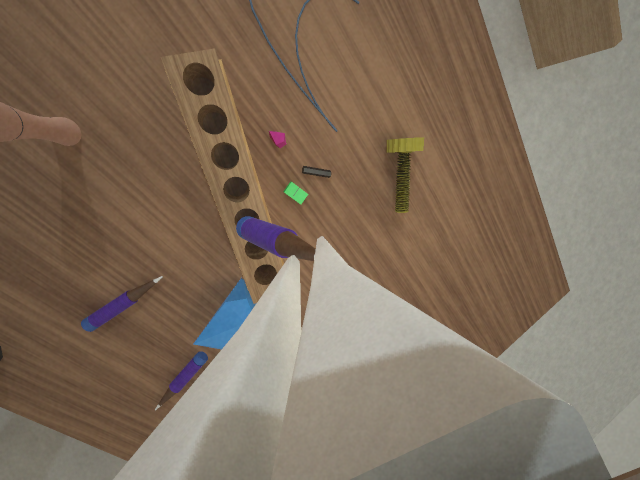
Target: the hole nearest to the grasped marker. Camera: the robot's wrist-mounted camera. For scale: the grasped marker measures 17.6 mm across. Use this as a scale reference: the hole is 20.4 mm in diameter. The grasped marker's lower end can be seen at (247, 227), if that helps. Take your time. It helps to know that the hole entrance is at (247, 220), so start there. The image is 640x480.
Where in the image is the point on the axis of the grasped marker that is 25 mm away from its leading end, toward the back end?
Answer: (261, 233)
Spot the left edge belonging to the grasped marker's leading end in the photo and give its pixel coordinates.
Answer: (237, 229)
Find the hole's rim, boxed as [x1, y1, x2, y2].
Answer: [234, 208, 259, 232]
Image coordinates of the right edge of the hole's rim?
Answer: (259, 219)
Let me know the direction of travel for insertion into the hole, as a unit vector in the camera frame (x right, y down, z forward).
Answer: [-0.30, -0.28, 0.91]
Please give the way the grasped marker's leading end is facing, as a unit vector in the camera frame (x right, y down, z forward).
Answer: [-0.60, -0.19, 0.78]
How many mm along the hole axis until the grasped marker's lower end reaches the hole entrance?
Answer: Unclear from nearly end-on: about 3 to 27 mm. A look from the side would settle it.
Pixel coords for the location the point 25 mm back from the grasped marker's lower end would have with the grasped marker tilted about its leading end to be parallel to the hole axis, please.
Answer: (248, 236)
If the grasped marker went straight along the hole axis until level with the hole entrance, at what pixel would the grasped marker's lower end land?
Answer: (245, 221)
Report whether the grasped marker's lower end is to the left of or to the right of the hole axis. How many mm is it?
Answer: 1.2 mm left
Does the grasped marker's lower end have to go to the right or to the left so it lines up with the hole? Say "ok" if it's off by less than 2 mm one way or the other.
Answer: ok
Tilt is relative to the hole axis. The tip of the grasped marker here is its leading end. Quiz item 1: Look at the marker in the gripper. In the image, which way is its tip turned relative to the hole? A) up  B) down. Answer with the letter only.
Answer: B
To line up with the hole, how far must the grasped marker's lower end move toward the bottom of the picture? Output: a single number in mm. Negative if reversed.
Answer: -0.8
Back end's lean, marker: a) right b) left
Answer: a
